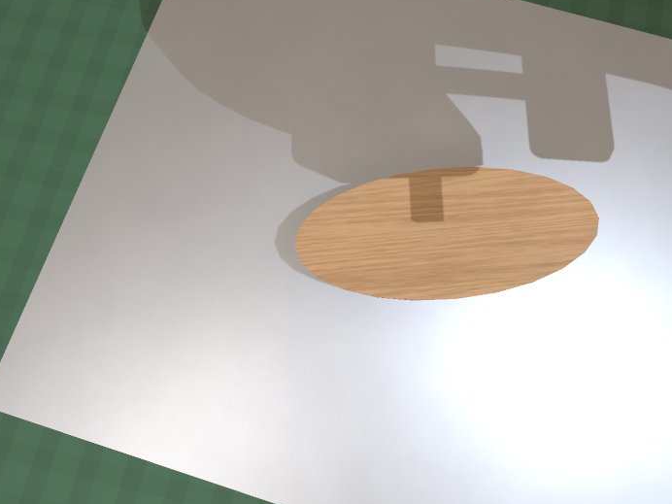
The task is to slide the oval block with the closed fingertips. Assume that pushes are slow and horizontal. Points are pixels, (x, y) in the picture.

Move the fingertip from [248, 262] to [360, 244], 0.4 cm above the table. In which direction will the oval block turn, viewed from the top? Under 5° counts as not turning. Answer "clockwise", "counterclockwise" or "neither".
neither
